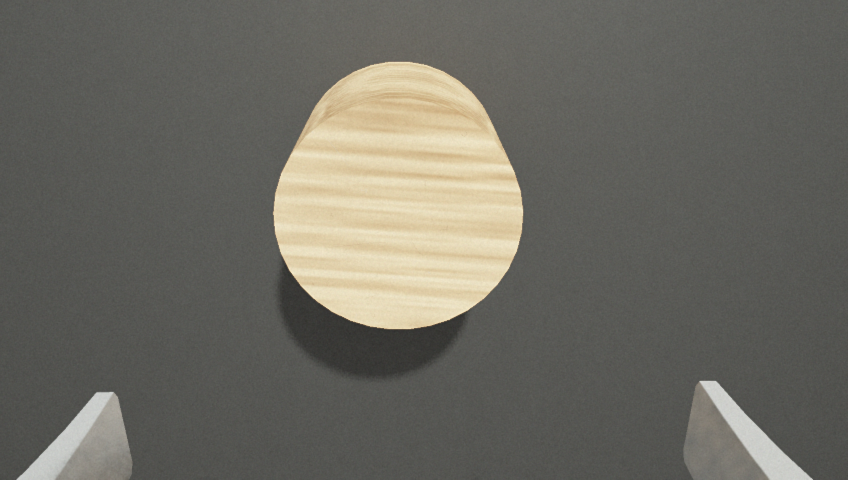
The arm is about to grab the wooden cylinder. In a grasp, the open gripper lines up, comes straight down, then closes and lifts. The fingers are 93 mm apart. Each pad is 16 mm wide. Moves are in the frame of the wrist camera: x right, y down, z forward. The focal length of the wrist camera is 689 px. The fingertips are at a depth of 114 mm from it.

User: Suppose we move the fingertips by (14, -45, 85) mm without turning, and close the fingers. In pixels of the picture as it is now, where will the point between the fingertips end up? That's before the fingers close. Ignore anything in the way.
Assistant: (463, 189)

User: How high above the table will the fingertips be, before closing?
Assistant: 35 mm

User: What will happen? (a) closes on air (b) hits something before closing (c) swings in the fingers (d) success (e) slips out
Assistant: b
